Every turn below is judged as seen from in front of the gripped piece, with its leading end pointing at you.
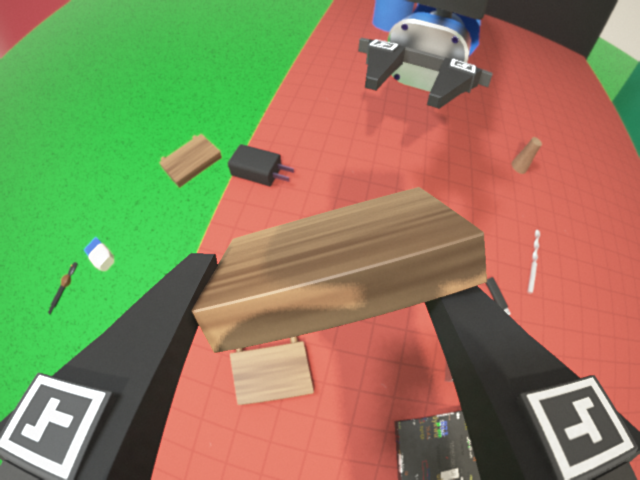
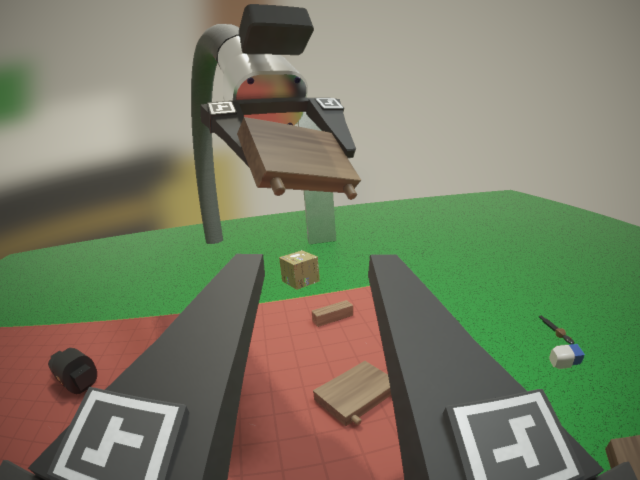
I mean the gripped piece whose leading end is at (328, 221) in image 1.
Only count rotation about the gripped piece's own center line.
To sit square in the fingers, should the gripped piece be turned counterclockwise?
yes
